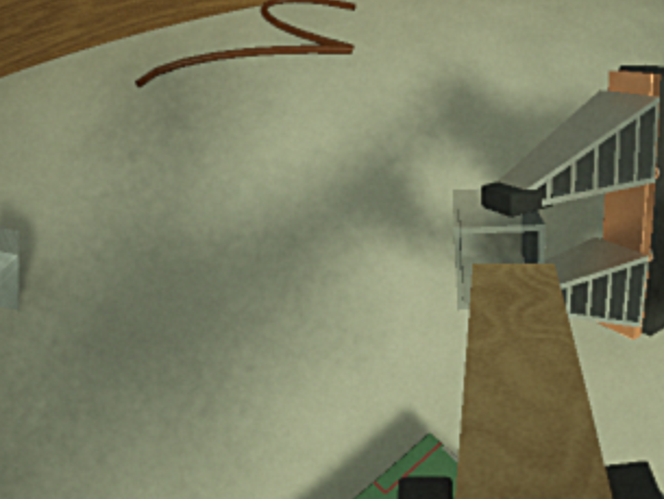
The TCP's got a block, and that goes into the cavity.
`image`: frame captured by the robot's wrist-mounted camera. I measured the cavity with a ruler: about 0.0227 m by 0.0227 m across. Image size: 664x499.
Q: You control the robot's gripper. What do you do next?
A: Swing the block's back end 4.4° to the right, pivoting on its leading end. Shift the block 1.3 mm to the left and 1.9 mm further from the camera. Then guide it straight in.
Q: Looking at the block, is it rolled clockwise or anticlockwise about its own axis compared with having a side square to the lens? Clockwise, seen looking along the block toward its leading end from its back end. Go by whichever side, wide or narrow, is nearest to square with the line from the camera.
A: clockwise
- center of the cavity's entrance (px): [500, 268]
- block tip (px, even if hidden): [512, 298]
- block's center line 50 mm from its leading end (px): [522, 426]
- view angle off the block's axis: 27.2°
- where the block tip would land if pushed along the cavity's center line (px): [503, 261]
